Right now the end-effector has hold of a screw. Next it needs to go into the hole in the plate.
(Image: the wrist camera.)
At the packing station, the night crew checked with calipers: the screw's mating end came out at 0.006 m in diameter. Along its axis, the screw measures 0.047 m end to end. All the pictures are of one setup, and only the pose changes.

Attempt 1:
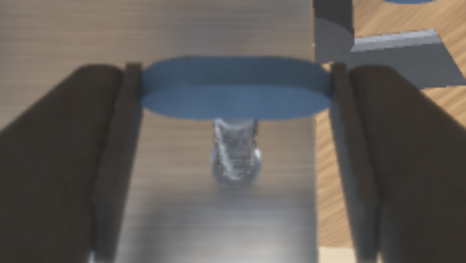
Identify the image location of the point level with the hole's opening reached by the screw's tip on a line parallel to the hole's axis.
[235, 163]

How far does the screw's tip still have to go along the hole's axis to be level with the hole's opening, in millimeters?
Hard to tell from nearly end-on: probably 0 to 6 mm. A side view would settle it.

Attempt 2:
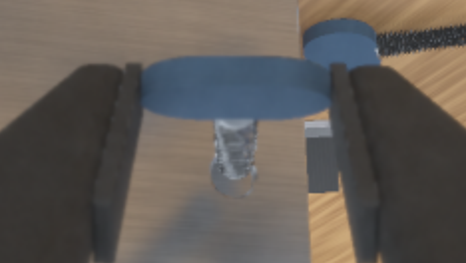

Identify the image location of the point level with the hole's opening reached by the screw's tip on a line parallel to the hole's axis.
[220, 183]

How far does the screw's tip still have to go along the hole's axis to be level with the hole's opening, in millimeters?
9.7 mm

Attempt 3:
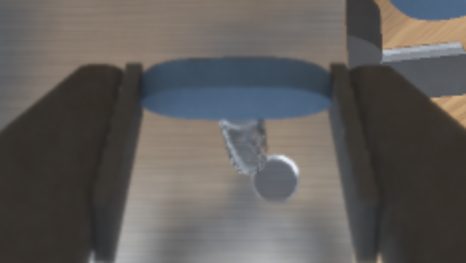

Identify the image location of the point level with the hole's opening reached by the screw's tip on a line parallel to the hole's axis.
[249, 174]

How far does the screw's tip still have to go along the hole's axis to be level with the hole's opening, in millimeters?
Hard to tell from nearly end-on: probably 0 to 19 mm. A side view would settle it.

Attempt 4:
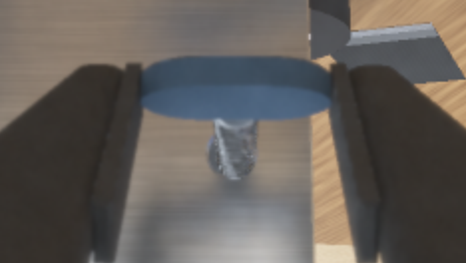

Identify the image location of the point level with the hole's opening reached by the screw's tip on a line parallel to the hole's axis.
[235, 163]

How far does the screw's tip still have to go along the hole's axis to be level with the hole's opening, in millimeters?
Hard to tell from nearly end-on: probably 0 to 6 mm. A side view would settle it.

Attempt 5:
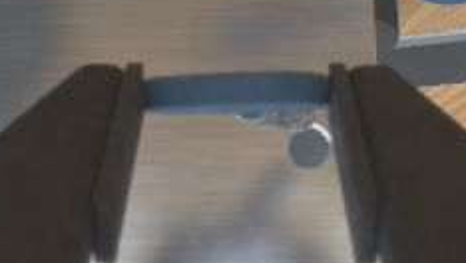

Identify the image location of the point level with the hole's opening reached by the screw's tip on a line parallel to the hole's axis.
[290, 148]

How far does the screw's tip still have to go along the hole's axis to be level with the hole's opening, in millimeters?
Hard to tell from nearly end-on: probably 8 to 28 mm. A side view would settle it.

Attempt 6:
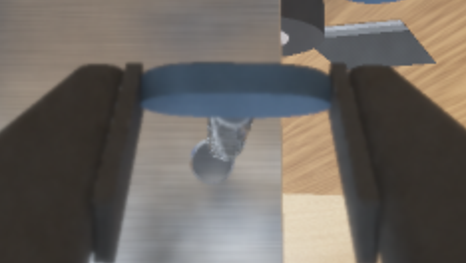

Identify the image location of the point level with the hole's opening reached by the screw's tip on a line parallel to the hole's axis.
[227, 168]

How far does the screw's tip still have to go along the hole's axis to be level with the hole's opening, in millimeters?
Hard to tell from nearly end-on: probably 12 to 33 mm. A side view would settle it.

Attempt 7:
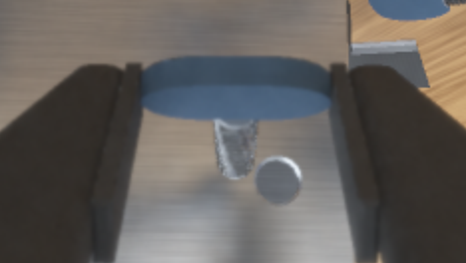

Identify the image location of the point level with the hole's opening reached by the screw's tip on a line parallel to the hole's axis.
[225, 174]

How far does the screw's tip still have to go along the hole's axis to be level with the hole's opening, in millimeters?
Hard to tell from nearly end-on: probably 0 to 18 mm. A side view would settle it.

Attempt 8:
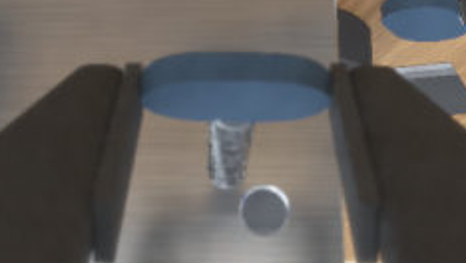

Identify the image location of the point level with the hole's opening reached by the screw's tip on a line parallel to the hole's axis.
[227, 182]

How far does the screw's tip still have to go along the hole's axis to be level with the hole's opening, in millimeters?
Hard to tell from nearly end-on: probably 0 to 14 mm. A side view would settle it.
